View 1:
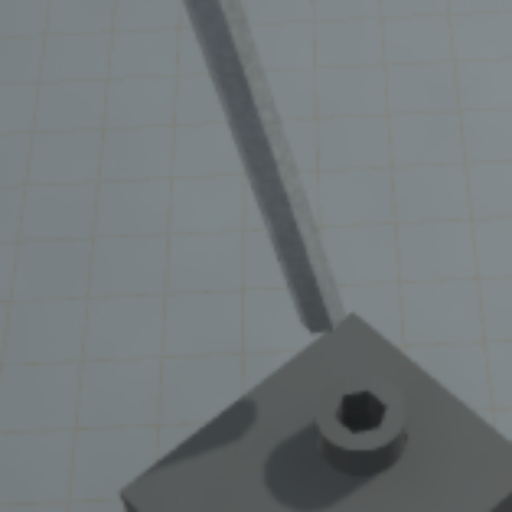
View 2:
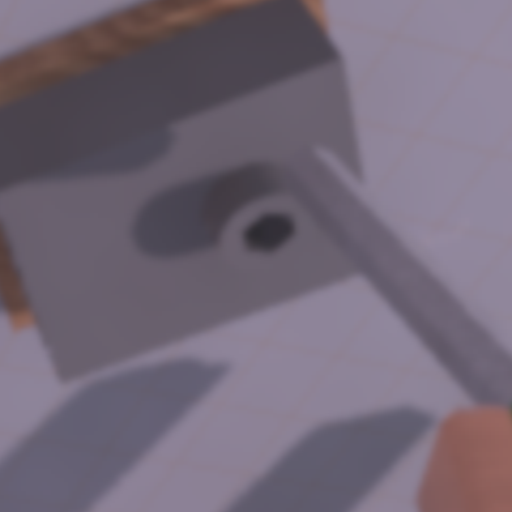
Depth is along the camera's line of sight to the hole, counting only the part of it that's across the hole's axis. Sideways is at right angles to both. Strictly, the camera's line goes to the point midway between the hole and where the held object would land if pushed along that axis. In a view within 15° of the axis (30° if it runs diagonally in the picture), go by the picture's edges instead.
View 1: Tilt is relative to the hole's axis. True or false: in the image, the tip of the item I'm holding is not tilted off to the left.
True

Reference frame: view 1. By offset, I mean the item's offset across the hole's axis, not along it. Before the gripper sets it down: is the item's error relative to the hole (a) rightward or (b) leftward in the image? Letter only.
b

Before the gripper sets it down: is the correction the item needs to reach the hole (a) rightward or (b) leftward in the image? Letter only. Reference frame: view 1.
a

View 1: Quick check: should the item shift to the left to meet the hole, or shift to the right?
It should shift to the right.

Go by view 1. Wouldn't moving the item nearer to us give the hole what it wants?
Yes

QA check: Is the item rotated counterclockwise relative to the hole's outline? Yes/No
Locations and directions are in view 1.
No

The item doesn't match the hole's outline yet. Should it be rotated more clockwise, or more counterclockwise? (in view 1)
It should be rotated more counterclockwise.

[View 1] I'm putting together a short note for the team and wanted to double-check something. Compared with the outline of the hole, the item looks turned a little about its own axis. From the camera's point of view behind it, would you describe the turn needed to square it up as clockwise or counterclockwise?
Counterclockwise

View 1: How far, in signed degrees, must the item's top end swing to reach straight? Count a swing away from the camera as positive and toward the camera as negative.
-15°

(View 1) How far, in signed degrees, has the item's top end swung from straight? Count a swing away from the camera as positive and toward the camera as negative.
+15°
